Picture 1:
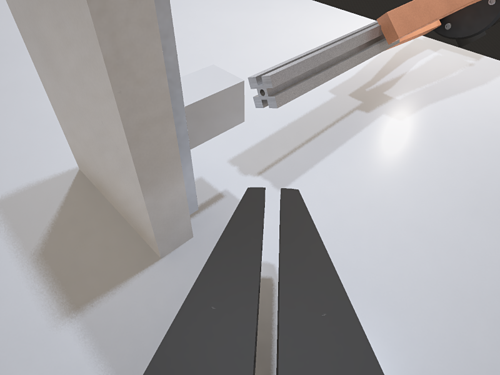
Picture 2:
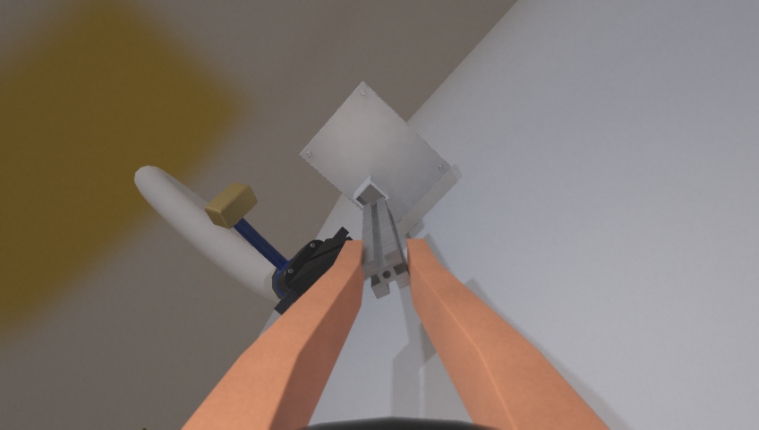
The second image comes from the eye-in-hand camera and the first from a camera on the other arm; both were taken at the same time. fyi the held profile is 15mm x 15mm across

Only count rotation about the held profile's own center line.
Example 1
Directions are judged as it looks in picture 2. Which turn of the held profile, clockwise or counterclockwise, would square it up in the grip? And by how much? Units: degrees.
Clockwise, 23 degrees
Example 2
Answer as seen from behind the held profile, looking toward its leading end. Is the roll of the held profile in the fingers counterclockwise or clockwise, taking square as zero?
Counterclockwise
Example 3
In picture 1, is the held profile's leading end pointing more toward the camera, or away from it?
Toward
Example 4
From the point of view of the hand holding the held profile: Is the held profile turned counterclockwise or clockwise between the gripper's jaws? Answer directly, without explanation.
Counterclockwise
